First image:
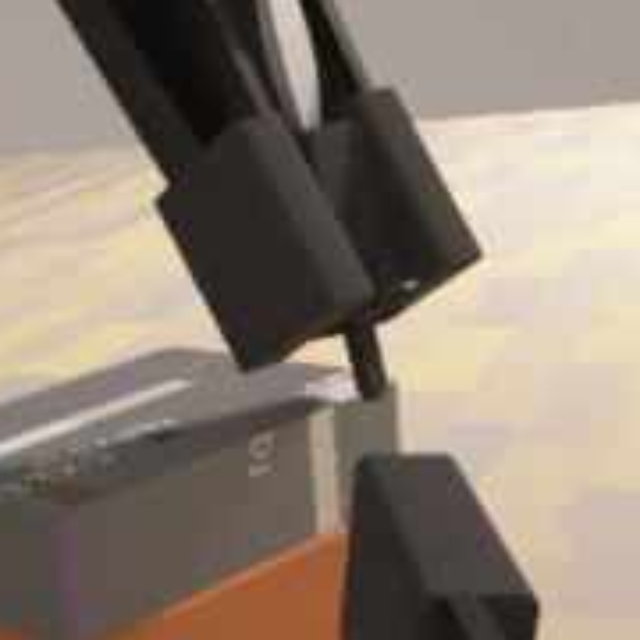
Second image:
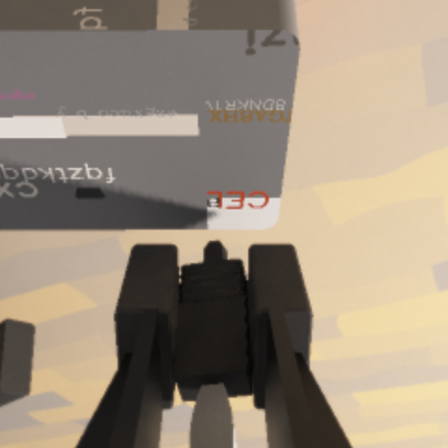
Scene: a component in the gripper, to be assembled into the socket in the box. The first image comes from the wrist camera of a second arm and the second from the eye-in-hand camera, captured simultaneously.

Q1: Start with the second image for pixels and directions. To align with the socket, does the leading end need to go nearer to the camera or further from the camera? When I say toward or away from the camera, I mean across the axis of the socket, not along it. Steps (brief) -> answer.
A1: The second image: leading end at [214, 243], socket at [89, 193]
The first image: leading end at [374, 399], socket at [166, 435]
Let g be the gap along the axis, d the offset away from the second image's camera, and s the offset to the right in the second image
s ≈ 27.0 mm
In the second image it looks 7.1 mm out along the axis: 0.78 g + 0.62 d - 0.08 s = 7.1
In the first image it looks 1.5 mm out along the axis: 0.96 g - 0.23 d + 0.17 s = 1.5
Solving: g = 0.3 mm, d = 14.6 mm
So: nearer
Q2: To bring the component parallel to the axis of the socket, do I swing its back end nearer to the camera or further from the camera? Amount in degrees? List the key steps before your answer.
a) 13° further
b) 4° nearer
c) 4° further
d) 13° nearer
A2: If it were straight, the component would be seen about 55° from end-on
It's seen about 42° from end-on
Its back end leans 55 - 42 = 13° nearer to the camera, so its leading end points further from the camera
So: a
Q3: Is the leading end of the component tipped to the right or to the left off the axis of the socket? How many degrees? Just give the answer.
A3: right, 2°
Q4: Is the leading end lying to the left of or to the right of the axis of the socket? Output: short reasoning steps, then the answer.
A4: Leading end at [214, 243], socket at [89, 193]
Gap along the axis ≈ 0.3 mm
Pushed straight in, it lands at [214, 241]
Its miss has a component of 127.1 px to the right
Scale that way ≈ 4.71 px/mm
Offset = 127.1 / 4.71 = 27.0 mm
So: right
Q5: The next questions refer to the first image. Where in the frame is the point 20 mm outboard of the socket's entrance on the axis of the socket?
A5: [150, 297]
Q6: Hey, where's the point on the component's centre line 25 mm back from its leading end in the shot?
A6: [332, 229]
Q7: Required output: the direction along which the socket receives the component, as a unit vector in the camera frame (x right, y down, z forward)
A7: [0.13, 0.93, 0.34]
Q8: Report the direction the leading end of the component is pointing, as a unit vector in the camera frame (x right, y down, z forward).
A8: [0.27, 0.95, 0.17]
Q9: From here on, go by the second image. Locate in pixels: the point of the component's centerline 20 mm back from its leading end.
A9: [213, 309]
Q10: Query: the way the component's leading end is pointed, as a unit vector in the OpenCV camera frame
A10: [0.02, -0.71, 0.70]
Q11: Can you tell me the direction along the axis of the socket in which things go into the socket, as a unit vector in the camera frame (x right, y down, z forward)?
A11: [0.00, -0.85, 0.53]
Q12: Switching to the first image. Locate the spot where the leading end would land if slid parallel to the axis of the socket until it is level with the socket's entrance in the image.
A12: [374, 402]
